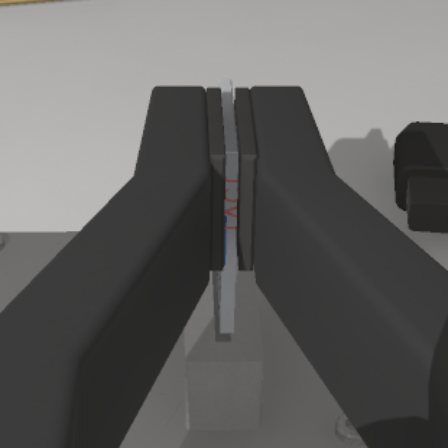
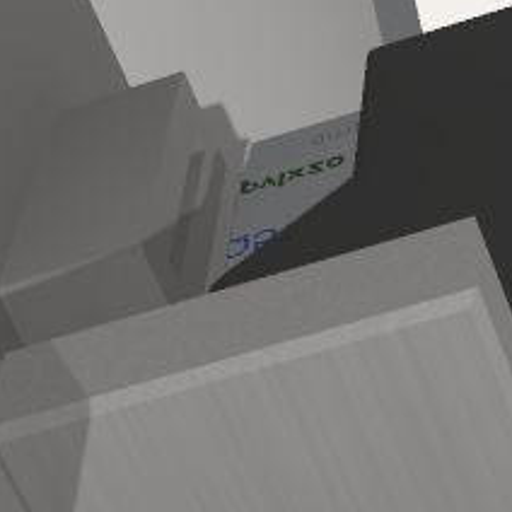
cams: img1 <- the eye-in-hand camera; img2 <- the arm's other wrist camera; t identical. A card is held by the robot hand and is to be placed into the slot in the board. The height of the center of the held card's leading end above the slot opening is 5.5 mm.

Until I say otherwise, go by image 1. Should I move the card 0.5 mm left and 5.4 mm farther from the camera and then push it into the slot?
Yes. It's already straight, so go ahead.
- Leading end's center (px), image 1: [224, 287]
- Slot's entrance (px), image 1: [220, 295]
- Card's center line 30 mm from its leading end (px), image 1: [227, 124]
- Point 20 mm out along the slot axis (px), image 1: [222, 194]
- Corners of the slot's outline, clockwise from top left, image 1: [211, 254], [225, 254], [231, 341], [215, 341]
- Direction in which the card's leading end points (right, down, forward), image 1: [0.00, 0.90, 0.44]
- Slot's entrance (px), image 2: [187, 202]
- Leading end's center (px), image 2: [238, 217]
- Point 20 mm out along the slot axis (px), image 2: [383, 142]
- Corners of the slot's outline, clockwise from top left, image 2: [195, 130], [204, 150], [178, 283], [168, 261]
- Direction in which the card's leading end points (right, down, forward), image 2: [-0.95, 0.29, 0.14]
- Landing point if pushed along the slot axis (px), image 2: [182, 234]
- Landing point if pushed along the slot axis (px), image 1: [223, 315]

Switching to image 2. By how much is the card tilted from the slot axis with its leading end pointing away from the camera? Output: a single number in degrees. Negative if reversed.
0
